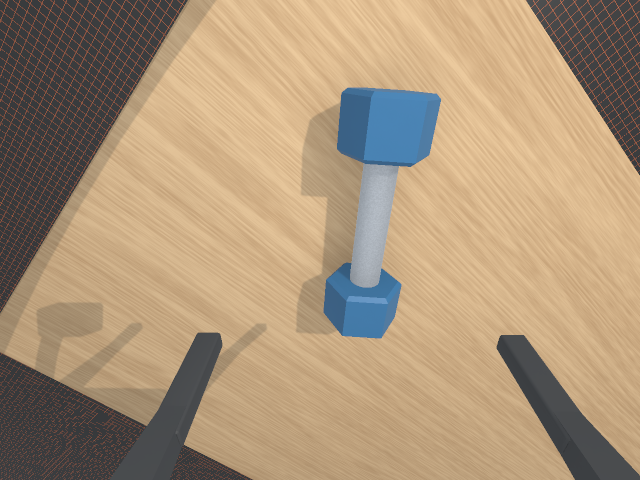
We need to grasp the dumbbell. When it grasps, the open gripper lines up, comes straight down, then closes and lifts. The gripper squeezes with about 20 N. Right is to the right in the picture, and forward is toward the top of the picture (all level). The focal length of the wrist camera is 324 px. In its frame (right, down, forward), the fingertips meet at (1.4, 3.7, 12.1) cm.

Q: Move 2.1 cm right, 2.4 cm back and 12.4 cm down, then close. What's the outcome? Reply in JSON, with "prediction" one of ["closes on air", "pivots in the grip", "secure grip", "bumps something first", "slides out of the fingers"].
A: {"prediction": "slides out of the fingers"}

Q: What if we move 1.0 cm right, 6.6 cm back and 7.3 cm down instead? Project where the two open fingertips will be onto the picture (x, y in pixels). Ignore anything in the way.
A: (282, 333) and (436, 334)

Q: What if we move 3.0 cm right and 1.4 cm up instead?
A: (298, 372) and (611, 375)

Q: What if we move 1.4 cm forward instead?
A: (216, 309) and (507, 310)

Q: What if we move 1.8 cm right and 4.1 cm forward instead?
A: (260, 243) and (590, 242)

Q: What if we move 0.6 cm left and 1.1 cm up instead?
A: (195, 361) and (494, 364)

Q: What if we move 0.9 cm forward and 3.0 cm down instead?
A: (239, 274) and (470, 275)

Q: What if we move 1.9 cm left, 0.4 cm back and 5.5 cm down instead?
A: (218, 267) and (410, 268)

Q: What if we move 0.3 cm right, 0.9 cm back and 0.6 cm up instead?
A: (228, 367) and (506, 370)
